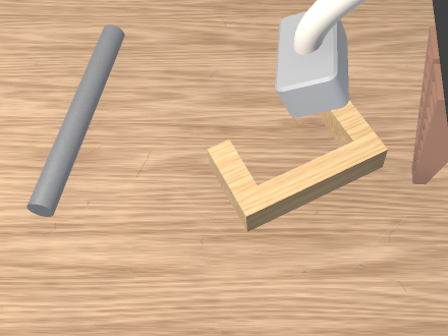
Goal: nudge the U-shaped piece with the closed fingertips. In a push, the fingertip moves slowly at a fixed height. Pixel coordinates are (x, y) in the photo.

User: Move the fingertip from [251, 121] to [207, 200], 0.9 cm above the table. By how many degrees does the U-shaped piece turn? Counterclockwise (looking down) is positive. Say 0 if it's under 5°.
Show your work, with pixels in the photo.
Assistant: In the photo, it goes mostly down.
The center of mass is at [302, 166].
The push's line passes left of the center of mass.
Pushing down, left of the center of mass, turns it counterclockwise.
Answer: 34
